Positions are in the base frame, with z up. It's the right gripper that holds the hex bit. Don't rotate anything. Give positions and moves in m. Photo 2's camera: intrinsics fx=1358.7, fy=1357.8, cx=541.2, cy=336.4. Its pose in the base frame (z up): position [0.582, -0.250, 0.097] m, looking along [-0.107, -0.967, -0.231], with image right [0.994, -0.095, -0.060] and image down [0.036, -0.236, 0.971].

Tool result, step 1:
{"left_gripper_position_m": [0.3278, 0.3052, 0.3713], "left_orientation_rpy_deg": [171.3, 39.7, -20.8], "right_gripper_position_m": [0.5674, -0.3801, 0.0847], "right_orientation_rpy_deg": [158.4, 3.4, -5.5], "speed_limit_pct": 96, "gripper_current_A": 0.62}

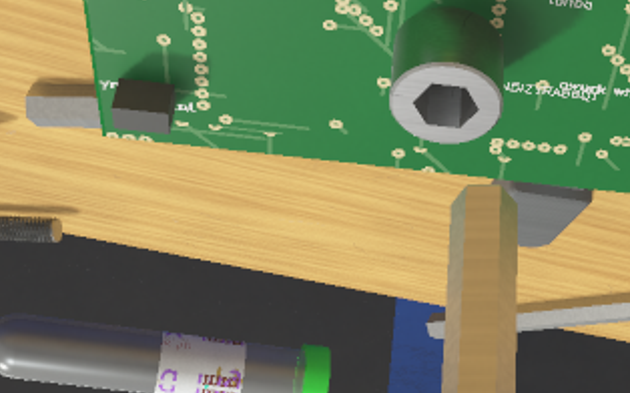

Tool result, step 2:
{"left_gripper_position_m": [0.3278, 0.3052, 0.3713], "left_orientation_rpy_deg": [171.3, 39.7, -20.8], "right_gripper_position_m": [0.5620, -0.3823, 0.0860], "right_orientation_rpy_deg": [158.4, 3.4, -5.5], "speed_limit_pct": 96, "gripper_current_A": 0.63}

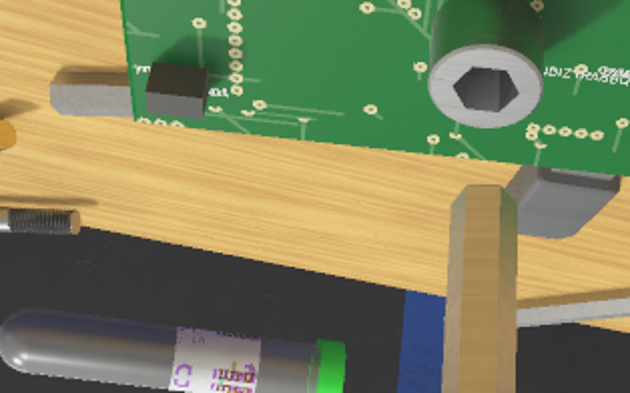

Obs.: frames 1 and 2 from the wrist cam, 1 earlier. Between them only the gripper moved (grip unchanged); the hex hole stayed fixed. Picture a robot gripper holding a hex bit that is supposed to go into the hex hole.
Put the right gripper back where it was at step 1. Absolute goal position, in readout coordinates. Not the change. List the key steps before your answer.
Now at [0.5620, -0.3823, 0.0860]
Move by [0.0054, 0.0022, -0.0013]
x: 0.5620 + 0.0054 = 0.5674
y: -0.3823 + 0.0022 = -0.3801
z: 0.0860 - 0.0013 = 0.0847
Answer: [0.5674, -0.3801, 0.0847]

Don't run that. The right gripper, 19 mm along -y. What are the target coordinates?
[0.5620, -0.4013, 0.0860]
